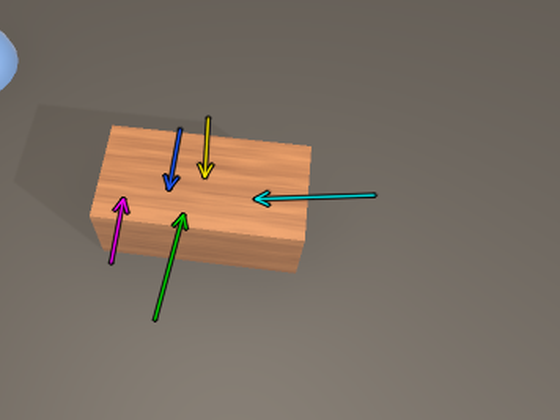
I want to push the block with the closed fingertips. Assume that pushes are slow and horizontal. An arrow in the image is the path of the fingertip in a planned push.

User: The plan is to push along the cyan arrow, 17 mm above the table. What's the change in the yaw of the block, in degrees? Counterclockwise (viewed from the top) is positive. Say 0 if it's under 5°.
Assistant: 0
